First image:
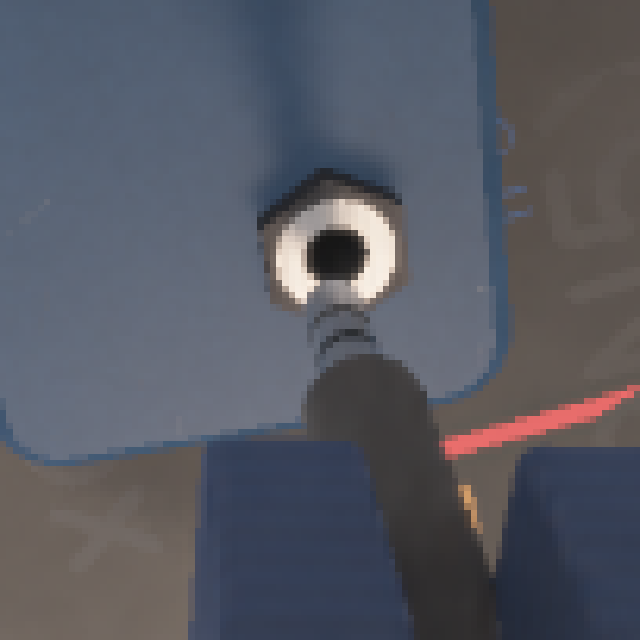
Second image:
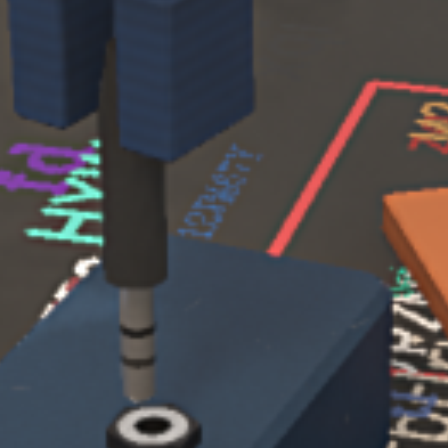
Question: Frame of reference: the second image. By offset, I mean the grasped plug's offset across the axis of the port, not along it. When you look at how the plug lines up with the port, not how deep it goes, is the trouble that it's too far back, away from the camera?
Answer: No
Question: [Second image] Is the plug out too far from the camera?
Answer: No
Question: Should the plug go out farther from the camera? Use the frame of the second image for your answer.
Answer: Yes
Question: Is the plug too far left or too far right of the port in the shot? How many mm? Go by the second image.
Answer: Left, 1.3 mm
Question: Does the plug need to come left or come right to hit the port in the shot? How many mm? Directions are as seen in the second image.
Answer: Right, 1.3 mm
